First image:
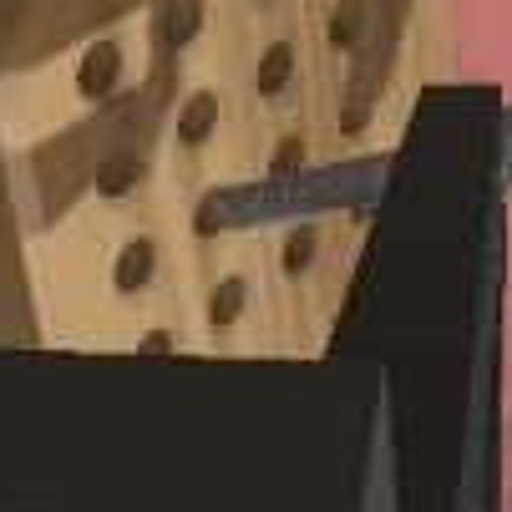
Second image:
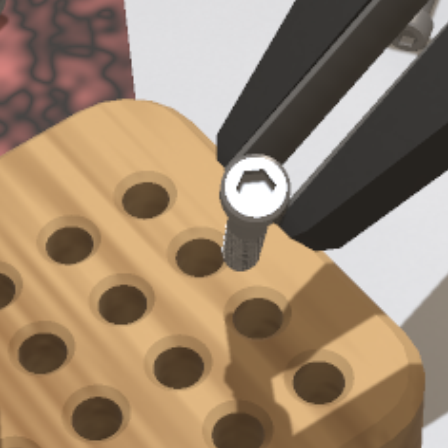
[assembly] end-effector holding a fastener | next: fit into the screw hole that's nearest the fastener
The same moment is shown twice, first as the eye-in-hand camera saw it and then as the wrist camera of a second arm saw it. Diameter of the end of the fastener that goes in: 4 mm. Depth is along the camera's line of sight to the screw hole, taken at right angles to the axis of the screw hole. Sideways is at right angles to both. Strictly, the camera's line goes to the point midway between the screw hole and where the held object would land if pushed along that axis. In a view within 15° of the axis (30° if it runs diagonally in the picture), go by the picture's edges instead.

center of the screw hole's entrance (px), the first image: [124, 173]
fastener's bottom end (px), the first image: [230, 208]
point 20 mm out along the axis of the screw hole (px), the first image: [288, 246]
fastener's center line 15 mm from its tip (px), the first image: [363, 179]
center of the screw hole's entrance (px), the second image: [257, 313]
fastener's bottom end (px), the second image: [240, 253]
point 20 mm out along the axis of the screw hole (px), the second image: [250, 197]
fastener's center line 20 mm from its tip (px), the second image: [249, 215]
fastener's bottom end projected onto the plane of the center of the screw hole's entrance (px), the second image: [245, 319]
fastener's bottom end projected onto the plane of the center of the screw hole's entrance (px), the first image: [136, 167]
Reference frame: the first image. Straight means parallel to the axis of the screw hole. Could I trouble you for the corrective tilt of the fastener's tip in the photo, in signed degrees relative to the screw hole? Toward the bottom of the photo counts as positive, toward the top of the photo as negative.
-26°
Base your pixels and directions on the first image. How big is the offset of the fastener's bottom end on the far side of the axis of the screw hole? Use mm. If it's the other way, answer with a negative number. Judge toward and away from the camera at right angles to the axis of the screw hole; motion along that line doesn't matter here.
+1
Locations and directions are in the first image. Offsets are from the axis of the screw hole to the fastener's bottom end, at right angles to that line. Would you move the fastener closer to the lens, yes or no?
Yes
